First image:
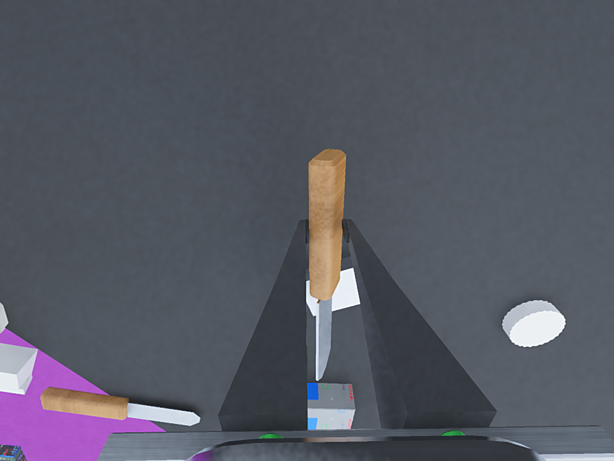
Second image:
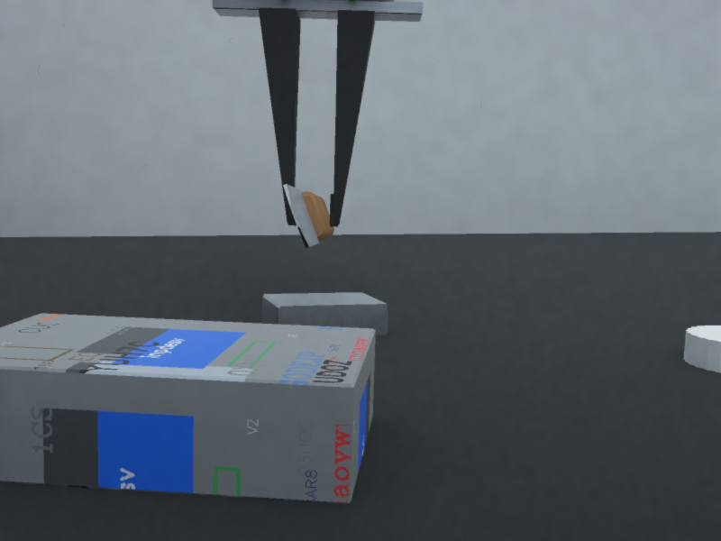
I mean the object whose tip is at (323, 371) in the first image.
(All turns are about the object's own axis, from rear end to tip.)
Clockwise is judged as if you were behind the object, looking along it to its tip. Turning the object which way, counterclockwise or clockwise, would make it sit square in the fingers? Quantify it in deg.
counterclockwise, 21°
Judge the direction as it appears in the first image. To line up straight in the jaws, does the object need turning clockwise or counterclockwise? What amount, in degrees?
counterclockwise, 21°
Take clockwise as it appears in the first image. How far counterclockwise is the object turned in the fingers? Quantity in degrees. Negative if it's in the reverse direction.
-21
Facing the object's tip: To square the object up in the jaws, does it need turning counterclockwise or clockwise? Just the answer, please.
clockwise
